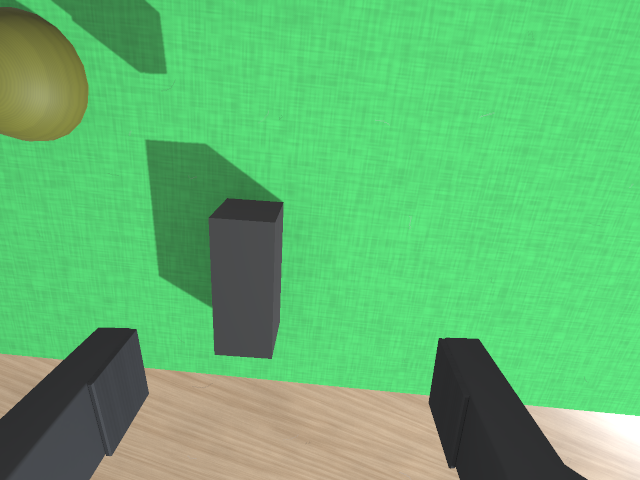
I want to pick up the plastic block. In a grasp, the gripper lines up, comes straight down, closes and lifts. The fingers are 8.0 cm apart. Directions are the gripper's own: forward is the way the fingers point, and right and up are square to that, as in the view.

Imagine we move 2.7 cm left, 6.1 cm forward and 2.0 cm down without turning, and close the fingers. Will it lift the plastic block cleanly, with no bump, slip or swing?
No.

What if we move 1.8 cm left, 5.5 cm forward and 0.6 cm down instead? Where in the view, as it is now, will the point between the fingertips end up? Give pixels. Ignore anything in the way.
(257, 288)

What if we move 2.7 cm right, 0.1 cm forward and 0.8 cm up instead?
(387, 342)

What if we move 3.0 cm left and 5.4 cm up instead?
(152, 167)

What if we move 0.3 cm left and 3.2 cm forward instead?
(289, 305)

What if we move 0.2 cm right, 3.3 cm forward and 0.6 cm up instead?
(303, 289)

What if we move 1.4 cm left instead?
(235, 364)
